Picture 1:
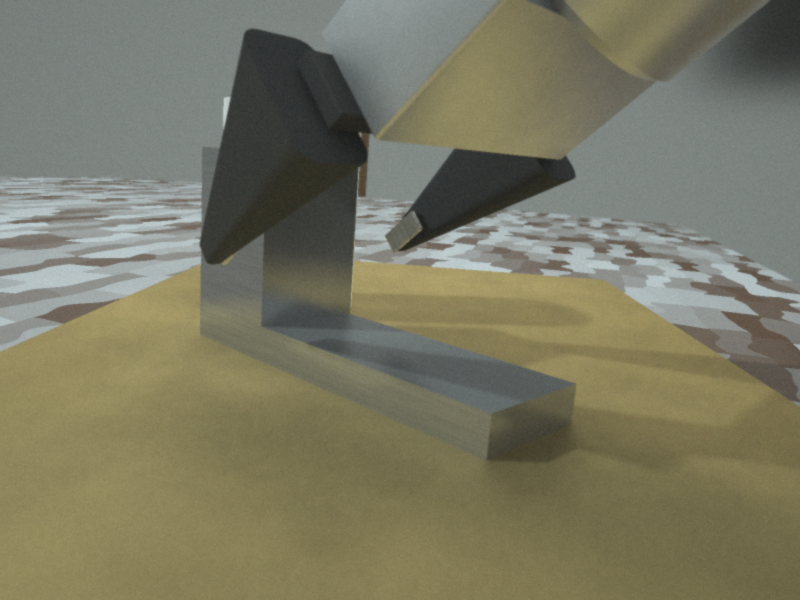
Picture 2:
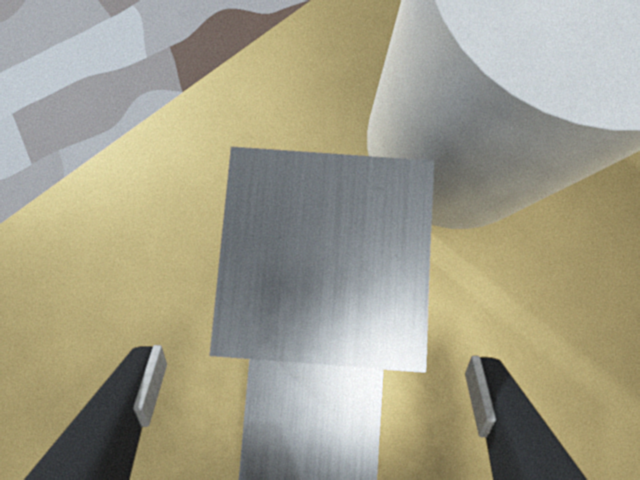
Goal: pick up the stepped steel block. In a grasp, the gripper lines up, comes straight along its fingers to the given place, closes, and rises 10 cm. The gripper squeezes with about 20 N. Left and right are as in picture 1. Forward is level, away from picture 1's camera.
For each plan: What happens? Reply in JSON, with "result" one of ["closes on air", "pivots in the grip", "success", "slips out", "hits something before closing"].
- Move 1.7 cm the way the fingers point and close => {"result": "success"}
